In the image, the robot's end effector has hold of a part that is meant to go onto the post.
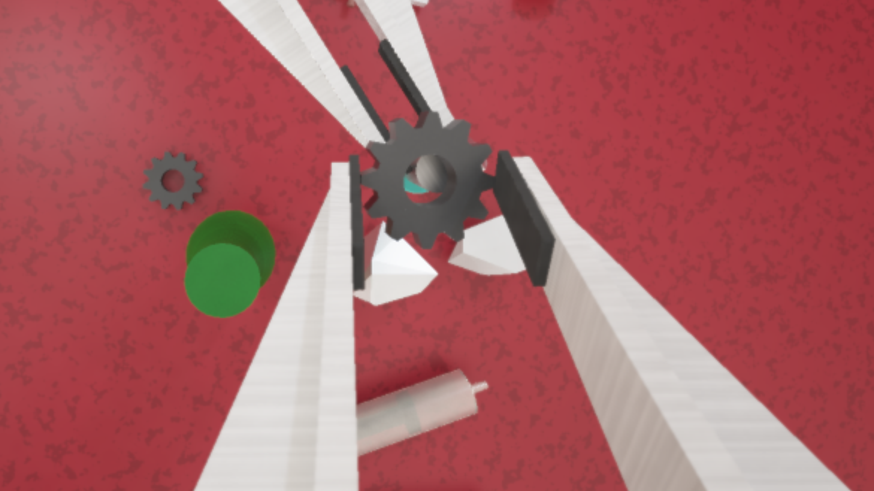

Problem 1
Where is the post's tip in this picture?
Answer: [438, 170]
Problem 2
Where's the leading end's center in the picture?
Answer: [422, 178]
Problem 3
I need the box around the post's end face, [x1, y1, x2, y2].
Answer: [416, 147, 461, 193]
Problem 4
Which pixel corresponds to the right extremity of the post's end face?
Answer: [461, 170]
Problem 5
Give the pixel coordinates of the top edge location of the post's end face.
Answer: [439, 147]
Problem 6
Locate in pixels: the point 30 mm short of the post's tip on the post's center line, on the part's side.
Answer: [462, 175]
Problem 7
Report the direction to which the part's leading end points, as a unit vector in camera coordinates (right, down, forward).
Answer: [-0.09, -0.13, 0.99]
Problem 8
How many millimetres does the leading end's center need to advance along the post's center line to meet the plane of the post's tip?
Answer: Can't tell exactly from nearly end-on: about 6 to 21 mm. A look from the side would settle it.
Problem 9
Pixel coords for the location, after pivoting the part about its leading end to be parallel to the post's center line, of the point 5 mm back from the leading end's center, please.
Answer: [425, 179]
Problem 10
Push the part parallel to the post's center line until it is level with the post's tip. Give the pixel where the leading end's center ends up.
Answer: [416, 176]
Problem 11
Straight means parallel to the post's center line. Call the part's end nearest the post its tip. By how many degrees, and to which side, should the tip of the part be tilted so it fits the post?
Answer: 7° to the right
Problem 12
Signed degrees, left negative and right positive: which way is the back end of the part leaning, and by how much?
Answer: +7°
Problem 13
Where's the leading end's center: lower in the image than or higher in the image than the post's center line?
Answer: lower
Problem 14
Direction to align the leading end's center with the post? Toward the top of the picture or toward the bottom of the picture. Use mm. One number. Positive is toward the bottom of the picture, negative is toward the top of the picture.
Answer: -1.4
